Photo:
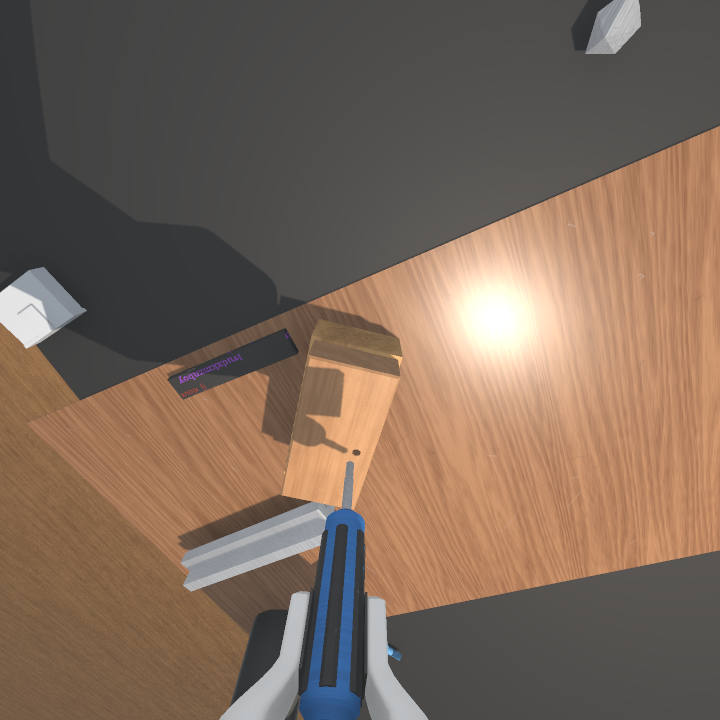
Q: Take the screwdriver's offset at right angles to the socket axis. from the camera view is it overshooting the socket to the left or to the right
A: to the left
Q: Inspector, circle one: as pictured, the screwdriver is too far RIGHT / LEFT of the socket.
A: Left
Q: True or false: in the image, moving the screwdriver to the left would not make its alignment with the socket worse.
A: False
